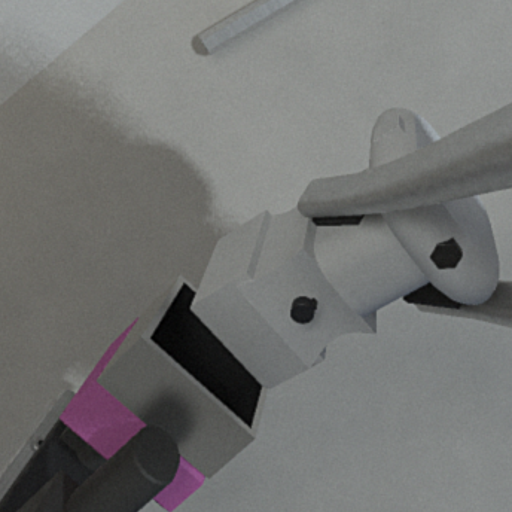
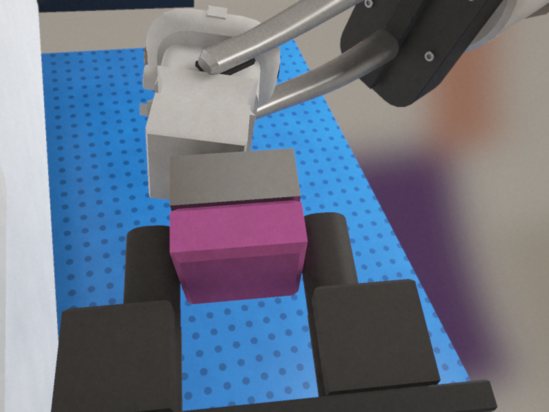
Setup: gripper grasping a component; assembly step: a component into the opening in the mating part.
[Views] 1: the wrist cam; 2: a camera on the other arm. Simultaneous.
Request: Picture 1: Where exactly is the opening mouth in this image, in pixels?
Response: (215, 350)
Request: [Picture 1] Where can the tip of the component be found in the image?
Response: (238, 313)
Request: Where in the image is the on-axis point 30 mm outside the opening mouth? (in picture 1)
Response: (312, 259)
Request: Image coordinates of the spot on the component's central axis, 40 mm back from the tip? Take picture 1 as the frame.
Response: (385, 228)
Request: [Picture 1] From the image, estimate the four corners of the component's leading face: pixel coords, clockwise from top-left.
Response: (215, 245), (279, 317), (264, 387), (190, 308)
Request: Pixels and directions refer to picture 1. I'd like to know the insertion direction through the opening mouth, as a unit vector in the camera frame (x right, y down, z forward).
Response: [-0.69, 0.68, 0.24]
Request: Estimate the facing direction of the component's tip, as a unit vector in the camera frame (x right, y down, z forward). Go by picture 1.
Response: [-0.79, 0.51, 0.34]
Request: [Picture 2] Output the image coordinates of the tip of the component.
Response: (194, 173)
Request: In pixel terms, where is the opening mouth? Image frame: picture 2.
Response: (234, 185)
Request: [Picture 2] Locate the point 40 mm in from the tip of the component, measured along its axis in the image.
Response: (209, 84)
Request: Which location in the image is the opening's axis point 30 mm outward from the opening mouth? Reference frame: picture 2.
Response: (228, 101)
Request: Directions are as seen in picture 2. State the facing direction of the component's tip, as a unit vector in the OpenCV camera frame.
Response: [-0.02, 0.76, -0.65]
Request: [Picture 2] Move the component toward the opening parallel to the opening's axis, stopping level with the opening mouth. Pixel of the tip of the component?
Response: (195, 188)
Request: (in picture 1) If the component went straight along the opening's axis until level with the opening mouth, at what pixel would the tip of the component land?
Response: (224, 326)
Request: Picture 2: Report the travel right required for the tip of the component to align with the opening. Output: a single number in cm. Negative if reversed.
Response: 1.06
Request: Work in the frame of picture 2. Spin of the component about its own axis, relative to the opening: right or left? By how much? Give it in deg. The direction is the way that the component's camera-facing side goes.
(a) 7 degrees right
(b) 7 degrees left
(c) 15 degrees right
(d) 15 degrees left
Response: a
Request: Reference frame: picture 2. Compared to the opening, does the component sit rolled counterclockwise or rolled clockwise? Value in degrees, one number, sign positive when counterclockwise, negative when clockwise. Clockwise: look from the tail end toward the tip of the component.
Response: 7
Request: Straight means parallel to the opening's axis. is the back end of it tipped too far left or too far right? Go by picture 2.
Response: right
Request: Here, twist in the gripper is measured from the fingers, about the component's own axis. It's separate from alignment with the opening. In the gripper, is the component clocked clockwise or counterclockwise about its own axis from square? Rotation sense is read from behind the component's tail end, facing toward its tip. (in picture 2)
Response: Clockwise
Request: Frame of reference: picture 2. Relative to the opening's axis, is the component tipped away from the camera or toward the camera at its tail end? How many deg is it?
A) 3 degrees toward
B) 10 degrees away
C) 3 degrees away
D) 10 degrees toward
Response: B
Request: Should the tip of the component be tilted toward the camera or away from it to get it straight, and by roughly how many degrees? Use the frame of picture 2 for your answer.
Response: Away from the camera, 10°
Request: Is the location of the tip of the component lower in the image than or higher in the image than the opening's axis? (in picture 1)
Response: Higher
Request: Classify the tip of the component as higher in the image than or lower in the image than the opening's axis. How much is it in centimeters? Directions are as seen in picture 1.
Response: Higher, 0.23 cm
